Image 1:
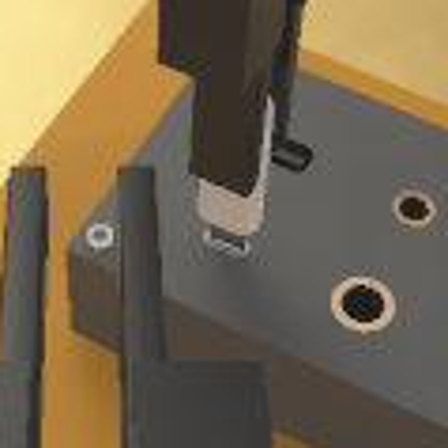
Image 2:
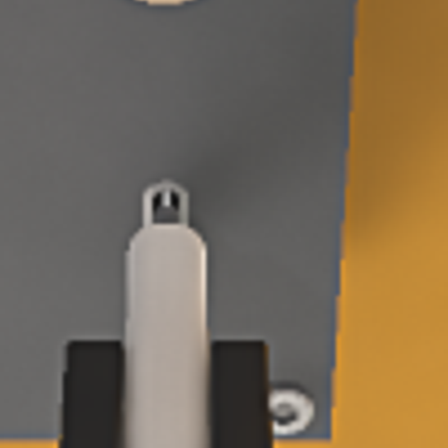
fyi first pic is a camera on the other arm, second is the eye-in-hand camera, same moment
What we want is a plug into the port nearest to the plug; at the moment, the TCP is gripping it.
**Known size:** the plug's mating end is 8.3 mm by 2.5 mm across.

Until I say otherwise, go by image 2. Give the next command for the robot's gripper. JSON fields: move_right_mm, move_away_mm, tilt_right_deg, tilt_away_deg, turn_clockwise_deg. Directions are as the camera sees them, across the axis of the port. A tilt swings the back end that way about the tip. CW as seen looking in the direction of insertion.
{"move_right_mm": -0.1, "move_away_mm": 0.0, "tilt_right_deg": 0, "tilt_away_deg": 0, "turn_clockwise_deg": 0}
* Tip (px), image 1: (227, 235)
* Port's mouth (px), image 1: (226, 242)
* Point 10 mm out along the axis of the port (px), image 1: (229, 213)
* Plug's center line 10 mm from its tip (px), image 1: (230, 206)
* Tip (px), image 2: (167, 237)
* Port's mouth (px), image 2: (166, 224)
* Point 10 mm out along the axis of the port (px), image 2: (165, 279)
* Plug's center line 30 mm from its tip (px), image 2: (166, 420)
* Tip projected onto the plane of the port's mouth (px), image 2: (167, 224)
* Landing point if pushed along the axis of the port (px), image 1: (226, 242)

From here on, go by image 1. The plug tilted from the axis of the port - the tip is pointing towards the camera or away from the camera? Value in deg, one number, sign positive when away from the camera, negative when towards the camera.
+0.1
